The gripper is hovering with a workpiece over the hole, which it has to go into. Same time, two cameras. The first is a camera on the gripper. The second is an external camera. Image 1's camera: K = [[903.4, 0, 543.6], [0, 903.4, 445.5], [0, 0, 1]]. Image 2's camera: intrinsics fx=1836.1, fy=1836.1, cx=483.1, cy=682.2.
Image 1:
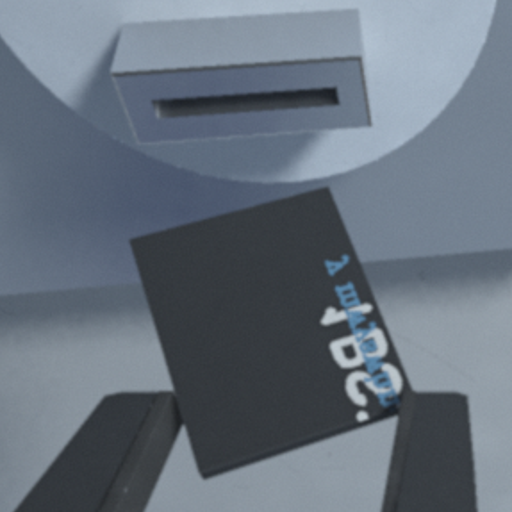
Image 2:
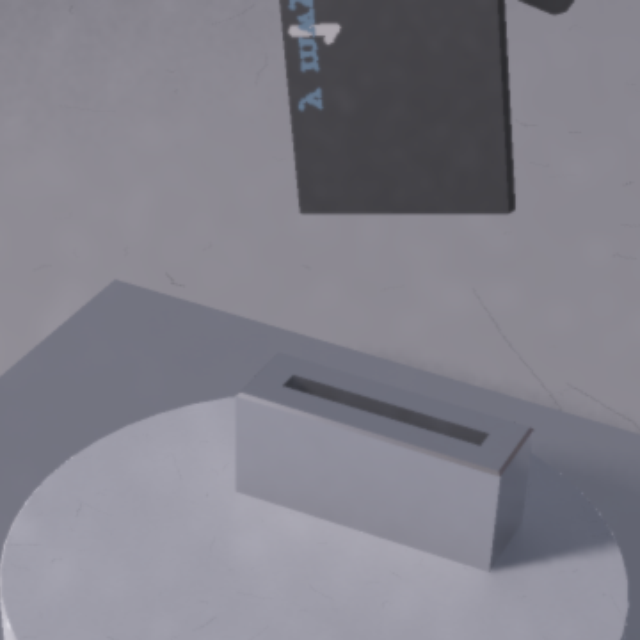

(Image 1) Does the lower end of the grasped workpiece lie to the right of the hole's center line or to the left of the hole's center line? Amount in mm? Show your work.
Leading end at [232, 216], hole at [247, 102]
Gap along the axis ≈ 24.5 mm
Pushed straight in, it lands at [242, 106]
Its miss has a component of 4.3 px to the left
Scale that way ≈ 7.79 px/mm
Offset = 4.3 / 7.79 = 0.6 mm
Answer: 0.6 mm left

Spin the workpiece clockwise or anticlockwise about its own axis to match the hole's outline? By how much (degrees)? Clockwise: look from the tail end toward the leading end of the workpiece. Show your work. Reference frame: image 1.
Across its leading end, its midline runs from [131, 243] to [329, 190]
Matched to the hole, that would run from [131, 243] to [329, 190]
So it's rolled about 0°
Answer: 0°

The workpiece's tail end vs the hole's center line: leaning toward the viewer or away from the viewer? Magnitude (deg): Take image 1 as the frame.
10° away

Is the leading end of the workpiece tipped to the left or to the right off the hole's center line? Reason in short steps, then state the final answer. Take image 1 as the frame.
Leading end at [232, 216]
30 mm back along its center line: [307, 424]
If it were straight, that would be at [216, 400]
The difference has a component of 94.8 px to the right
At about 10.0 px/mm, that's 94.8 / 10.0 = 9.5 mm
Its tail end leans asin(9.5 / 30) = 18° that way, so its leading end points to the left
Answer: Left

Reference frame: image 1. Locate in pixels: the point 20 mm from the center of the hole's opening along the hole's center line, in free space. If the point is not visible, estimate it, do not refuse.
[239, 190]

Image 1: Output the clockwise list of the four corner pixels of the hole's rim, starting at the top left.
[151, 100], [336, 86], [340, 105], [157, 118]

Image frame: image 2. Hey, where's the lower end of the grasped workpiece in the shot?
[406, 213]

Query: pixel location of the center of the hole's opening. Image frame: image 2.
[385, 409]

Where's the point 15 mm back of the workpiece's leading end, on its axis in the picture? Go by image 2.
[394, 63]

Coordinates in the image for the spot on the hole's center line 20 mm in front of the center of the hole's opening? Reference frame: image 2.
[395, 252]

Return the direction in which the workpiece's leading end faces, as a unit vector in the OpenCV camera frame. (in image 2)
[0.06, 0.92, 0.39]

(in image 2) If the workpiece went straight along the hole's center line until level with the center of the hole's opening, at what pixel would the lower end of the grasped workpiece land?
[392, 409]
